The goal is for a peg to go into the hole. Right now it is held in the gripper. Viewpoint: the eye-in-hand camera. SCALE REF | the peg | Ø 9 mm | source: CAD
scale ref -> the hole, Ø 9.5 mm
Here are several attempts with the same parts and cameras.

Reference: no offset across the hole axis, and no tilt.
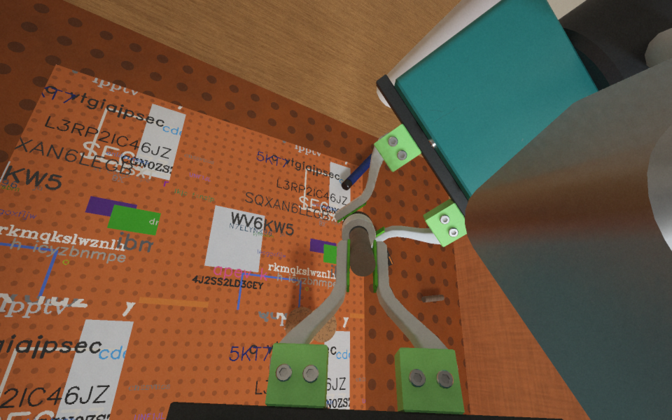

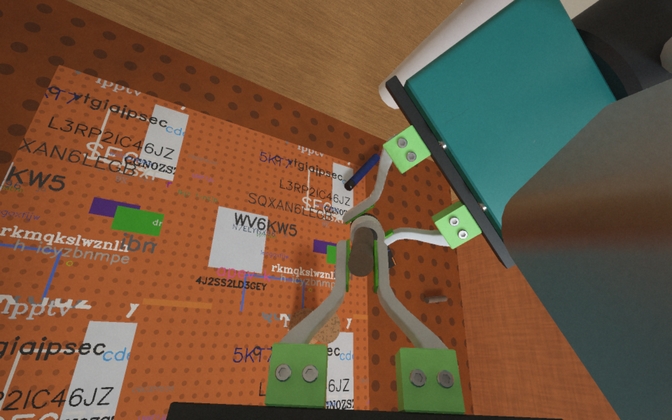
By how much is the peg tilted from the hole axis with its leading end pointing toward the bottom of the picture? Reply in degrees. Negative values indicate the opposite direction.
-1
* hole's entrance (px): (367, 237)
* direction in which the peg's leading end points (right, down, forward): [0.11, -0.17, 0.98]

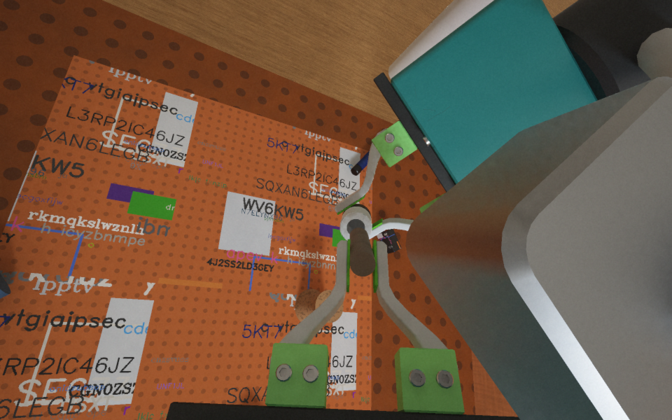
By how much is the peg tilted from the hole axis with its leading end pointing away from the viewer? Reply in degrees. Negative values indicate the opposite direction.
+4
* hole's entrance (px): (355, 227)
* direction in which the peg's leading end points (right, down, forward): [0.04, -0.16, 0.99]

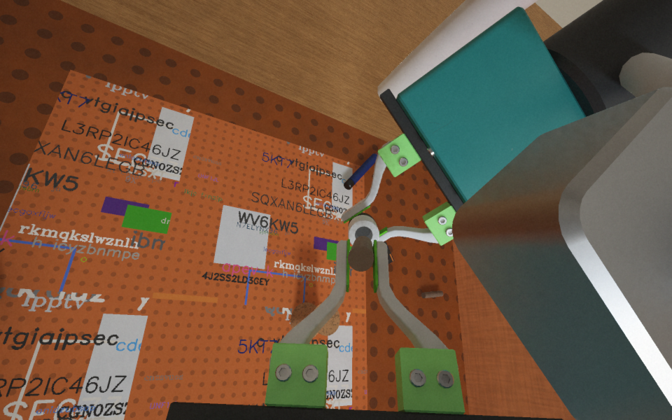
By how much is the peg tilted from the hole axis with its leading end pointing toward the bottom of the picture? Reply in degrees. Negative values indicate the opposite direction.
+9
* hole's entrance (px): (363, 235)
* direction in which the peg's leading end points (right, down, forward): [0.10, -0.01, 0.99]

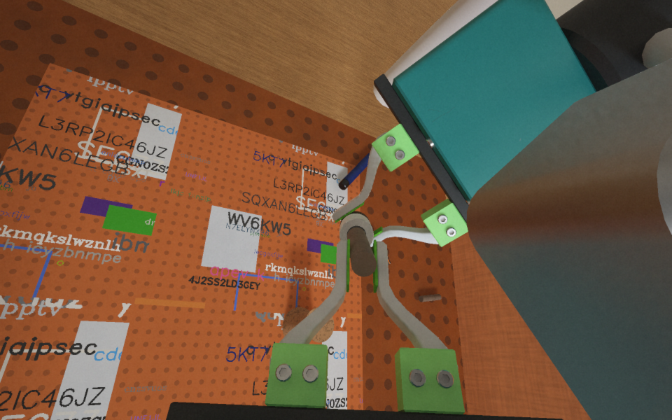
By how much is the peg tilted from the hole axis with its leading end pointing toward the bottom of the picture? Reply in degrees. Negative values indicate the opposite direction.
0
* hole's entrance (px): (356, 235)
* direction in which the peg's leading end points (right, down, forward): [0.00, -0.16, 0.99]

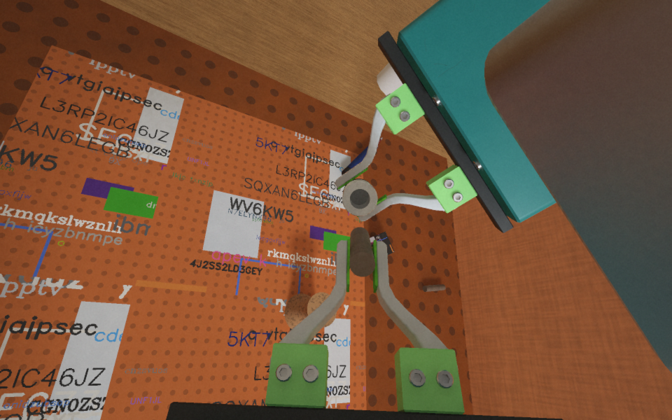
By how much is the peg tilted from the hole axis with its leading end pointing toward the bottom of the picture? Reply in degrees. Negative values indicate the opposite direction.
-1
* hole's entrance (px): (359, 199)
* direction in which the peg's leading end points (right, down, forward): [0.05, -0.17, 0.99]
